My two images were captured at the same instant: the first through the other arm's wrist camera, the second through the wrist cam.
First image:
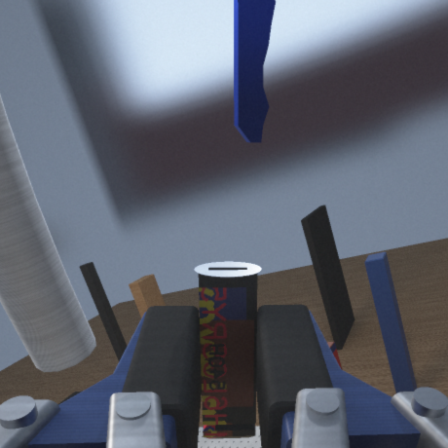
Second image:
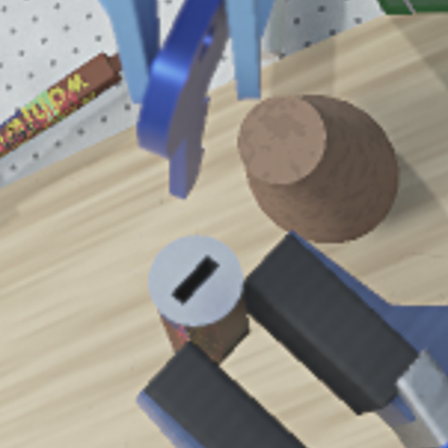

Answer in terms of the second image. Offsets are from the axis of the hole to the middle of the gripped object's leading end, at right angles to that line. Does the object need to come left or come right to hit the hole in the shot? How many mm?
Left, 2.5 mm
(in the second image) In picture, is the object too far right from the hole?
Yes
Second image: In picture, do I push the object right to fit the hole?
No
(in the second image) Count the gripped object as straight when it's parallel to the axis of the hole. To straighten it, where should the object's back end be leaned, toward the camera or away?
It should be leaned away from the camera.
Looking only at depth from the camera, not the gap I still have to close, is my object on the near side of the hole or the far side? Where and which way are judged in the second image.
It's on the far side.
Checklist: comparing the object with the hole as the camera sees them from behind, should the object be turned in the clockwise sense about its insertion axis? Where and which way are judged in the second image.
Yes
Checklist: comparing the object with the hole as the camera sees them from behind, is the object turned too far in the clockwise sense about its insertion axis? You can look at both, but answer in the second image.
No
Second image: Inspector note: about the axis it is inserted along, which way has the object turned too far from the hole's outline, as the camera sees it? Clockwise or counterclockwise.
counterclockwise
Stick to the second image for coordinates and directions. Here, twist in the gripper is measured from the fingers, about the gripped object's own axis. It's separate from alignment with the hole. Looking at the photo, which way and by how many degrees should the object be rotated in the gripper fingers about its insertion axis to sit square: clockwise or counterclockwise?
counterclockwise, 23°
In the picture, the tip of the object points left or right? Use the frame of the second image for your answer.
left
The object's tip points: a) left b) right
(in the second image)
a
